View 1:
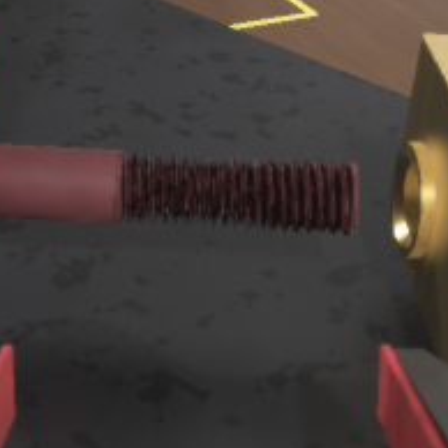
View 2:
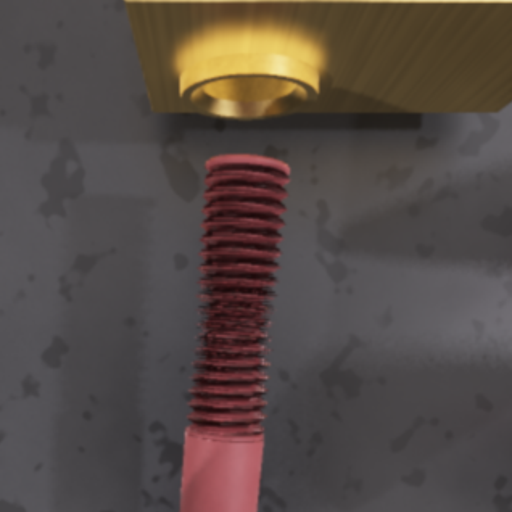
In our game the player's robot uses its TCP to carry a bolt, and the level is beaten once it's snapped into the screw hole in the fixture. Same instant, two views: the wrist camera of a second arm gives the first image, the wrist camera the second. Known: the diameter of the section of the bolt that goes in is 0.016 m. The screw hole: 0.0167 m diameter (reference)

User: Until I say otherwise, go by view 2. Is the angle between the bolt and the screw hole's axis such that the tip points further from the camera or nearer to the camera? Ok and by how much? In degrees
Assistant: 0°

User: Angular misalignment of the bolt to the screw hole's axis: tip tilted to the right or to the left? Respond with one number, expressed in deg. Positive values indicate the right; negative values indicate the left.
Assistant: 5

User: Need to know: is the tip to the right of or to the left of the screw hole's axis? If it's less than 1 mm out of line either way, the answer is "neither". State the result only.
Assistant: neither

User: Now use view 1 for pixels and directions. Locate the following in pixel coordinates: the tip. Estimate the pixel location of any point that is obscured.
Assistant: (353, 199)

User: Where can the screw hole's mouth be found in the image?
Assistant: (405, 199)

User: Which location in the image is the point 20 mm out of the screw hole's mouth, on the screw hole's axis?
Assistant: (311, 198)

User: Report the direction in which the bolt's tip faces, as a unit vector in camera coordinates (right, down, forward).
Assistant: [1.00, 0.05, 0.00]

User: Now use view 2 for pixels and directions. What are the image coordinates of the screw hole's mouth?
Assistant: (248, 98)

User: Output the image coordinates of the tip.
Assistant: (248, 164)

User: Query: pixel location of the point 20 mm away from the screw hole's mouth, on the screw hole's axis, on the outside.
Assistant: (247, 217)

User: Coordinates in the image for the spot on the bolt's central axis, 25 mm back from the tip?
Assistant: (235, 306)

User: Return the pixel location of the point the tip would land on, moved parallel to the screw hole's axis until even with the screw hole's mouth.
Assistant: (248, 98)

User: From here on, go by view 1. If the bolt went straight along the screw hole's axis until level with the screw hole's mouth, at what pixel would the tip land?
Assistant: (405, 199)
